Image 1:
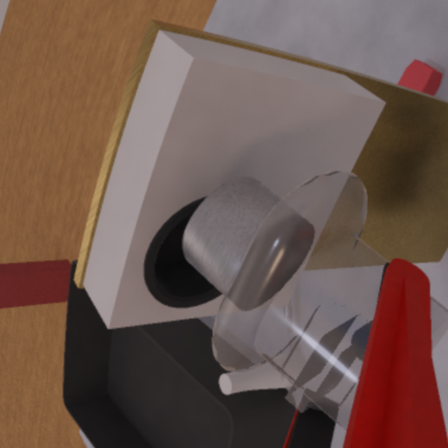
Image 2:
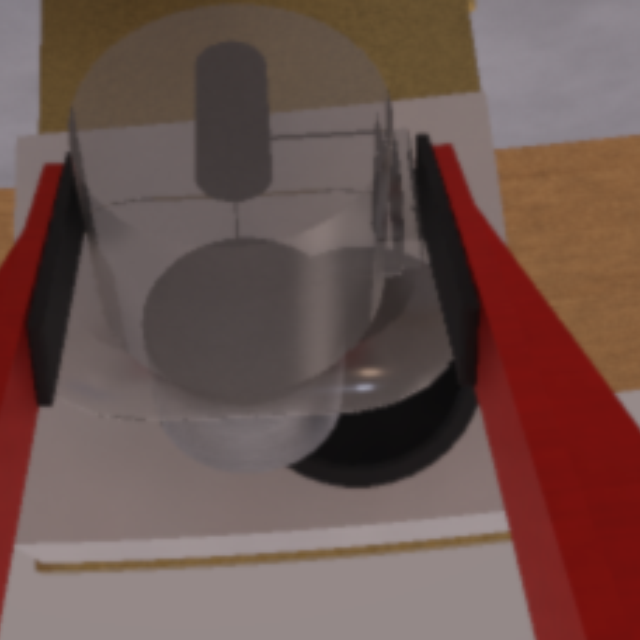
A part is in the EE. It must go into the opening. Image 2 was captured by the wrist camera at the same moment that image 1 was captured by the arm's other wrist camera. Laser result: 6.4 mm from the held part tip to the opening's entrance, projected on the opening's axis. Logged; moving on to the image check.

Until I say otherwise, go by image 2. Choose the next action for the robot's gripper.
Tilt the part's back end 8° to the left and 15° toward the viewer, pivoting on its leading end. Move the part 16.1 mm to the right and 2.0 mm away from the viewer. Then push it straight in.
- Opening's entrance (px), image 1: [206, 254]
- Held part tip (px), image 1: [220, 218]
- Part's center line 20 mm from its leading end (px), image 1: [277, 268]
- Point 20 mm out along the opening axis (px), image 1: [244, 300]
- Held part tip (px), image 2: [248, 395]
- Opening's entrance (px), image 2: [359, 363]
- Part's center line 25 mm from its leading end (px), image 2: [242, 294]
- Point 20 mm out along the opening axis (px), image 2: [353, 323]
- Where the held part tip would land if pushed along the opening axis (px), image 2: [253, 406]
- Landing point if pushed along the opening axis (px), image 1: [208, 204]

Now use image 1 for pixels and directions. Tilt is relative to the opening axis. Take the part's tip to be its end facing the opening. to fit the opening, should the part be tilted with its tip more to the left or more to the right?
right

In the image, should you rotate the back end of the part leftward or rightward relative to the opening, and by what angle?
Leftward, 6°

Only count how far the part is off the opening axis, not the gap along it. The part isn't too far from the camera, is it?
No, it isn't.

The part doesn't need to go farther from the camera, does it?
Yes, it does.
